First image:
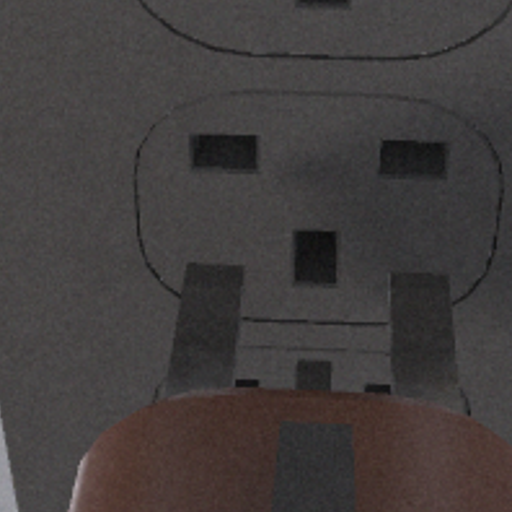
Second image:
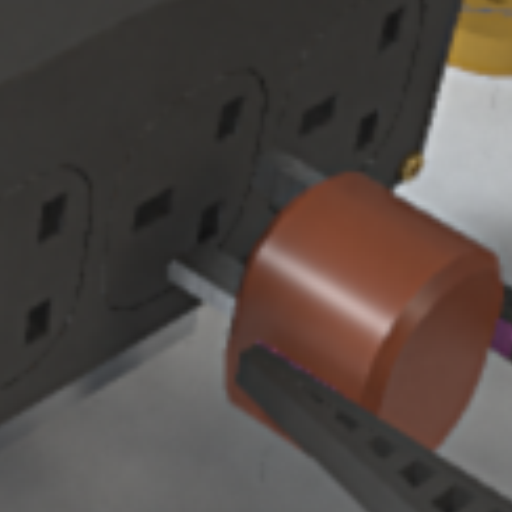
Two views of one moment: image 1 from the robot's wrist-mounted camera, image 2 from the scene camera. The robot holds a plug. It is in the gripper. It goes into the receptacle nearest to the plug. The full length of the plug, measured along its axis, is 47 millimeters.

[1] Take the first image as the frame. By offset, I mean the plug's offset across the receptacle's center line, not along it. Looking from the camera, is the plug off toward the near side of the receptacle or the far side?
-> Far side
